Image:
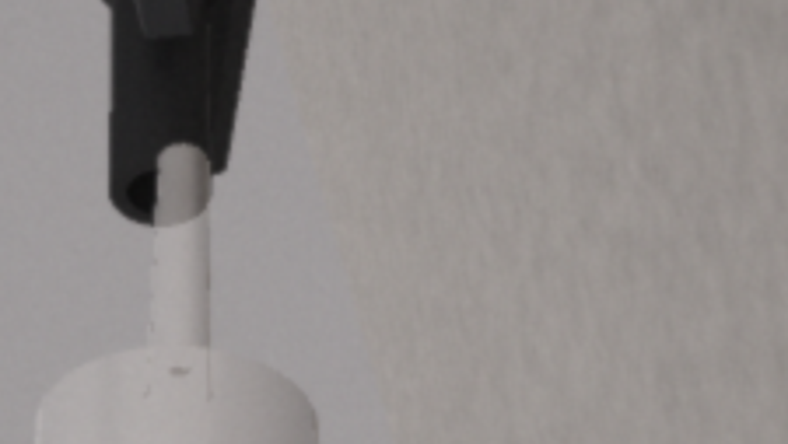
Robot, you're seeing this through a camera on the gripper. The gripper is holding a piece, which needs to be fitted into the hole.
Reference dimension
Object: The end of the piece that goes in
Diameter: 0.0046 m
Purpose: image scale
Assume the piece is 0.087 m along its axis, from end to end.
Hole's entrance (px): (160, 192)
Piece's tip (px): (183, 161)
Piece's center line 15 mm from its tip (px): (180, 317)
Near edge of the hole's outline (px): (159, 169)
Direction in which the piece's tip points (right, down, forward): [0.00, -0.86, 0.50]
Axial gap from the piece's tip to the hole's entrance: 2.3 mm
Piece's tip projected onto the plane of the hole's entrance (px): (183, 138)
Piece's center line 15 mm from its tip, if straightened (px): (185, 317)
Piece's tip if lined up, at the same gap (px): (160, 214)
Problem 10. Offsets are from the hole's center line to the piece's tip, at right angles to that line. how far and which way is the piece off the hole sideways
1.8 mm right
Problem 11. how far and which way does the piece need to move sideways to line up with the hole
1.8 mm left
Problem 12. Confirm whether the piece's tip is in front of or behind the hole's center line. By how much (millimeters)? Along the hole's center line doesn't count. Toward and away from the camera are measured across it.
6.1 mm in front
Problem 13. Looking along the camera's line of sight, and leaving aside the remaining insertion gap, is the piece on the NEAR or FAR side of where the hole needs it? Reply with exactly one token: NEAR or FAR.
NEAR
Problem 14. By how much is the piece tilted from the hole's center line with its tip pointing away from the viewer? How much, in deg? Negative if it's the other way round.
0
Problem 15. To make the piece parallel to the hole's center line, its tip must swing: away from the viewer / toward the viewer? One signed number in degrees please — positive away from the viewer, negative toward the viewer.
0
